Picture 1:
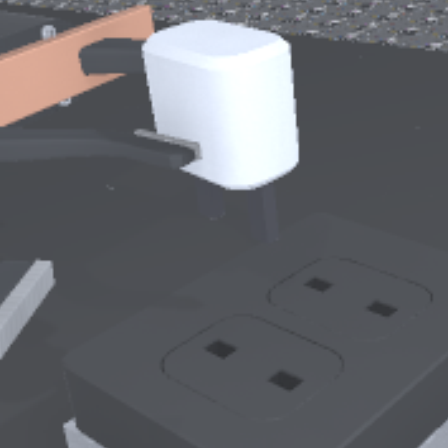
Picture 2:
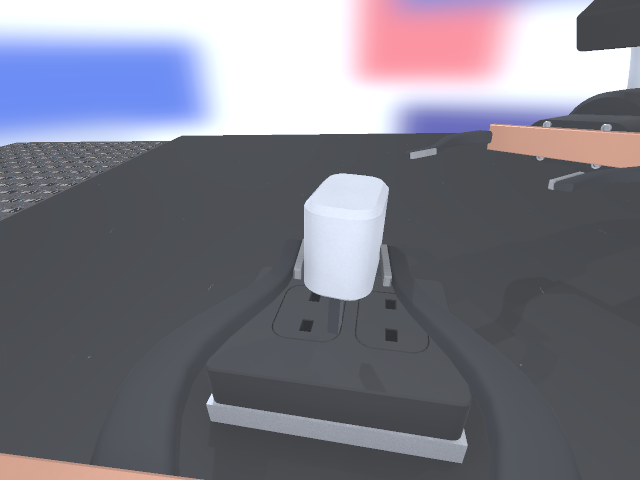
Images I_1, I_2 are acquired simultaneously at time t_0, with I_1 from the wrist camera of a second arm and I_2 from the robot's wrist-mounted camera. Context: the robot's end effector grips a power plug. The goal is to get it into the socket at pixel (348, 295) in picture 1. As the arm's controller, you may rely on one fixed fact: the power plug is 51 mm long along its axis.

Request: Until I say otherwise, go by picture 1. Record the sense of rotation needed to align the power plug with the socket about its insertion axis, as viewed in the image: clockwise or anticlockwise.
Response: anticlockwise
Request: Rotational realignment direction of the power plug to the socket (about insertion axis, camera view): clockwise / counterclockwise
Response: counterclockwise
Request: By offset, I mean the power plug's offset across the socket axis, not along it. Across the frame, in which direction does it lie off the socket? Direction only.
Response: left
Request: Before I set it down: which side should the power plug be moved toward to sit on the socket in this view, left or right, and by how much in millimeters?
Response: Right, 28.9 millimeters
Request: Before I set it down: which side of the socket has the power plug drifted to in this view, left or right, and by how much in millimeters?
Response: Left, 28.9 millimeters
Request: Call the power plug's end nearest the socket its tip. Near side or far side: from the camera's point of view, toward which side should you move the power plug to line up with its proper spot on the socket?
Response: Near side
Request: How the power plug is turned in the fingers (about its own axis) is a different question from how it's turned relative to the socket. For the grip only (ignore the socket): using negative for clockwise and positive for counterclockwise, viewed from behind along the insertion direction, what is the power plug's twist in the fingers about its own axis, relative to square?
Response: -10.1°
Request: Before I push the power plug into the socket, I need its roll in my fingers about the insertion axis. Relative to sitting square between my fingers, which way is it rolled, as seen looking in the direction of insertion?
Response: Clockwise
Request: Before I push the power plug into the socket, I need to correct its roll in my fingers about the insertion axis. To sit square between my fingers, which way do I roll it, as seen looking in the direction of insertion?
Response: Counterclockwise
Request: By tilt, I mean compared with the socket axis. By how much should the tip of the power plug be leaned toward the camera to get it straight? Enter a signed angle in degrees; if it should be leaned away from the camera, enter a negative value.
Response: 1.8°
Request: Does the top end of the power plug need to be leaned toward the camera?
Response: No
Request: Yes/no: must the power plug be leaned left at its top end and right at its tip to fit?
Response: no
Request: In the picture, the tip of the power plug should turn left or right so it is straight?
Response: left
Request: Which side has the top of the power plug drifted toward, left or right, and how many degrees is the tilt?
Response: Left, 1.8°
